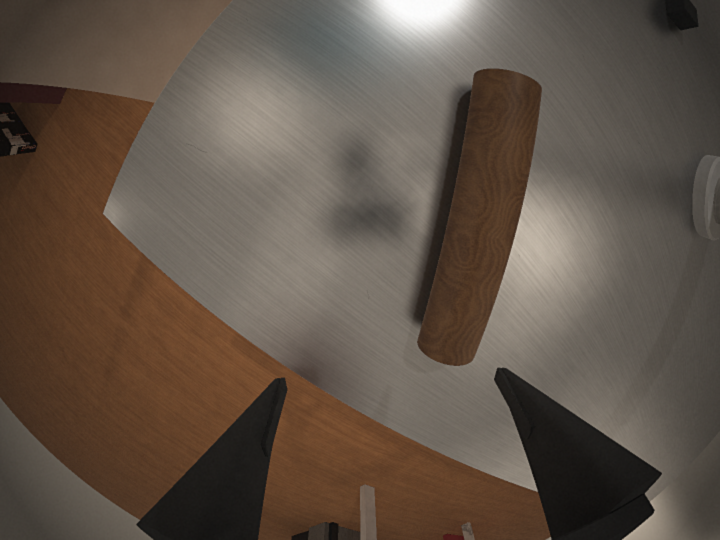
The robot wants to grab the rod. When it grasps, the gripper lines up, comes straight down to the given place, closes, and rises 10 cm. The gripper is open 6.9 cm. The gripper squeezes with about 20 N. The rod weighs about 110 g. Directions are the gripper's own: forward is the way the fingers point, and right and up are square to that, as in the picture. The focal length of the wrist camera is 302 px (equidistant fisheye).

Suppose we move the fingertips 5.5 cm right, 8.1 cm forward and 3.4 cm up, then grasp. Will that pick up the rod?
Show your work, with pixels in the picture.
Open fingertips: (416, 223) and (530, 225)
Their height above the table: 1.9 cm
Way in: clear.
The fingers overlap it by 1.9 cm from their tips.
Width at the pads: 3.9 cm
Once gripped, the pads press on it about 10° from head-on.
Weight: about 110 g
Center of mass: (482, 222), 0.2 cm horizontally from the middle of where it's gripped
The pads can hold that.
Answer: Yes.

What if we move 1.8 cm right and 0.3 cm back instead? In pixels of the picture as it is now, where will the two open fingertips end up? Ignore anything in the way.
(342, 389) and (542, 371)

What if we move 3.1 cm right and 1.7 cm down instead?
(382, 418) and (552, 395)

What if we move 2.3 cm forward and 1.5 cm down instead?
(302, 375) and (468, 368)

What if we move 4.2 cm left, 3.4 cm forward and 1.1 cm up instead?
(207, 306) and (368, 305)
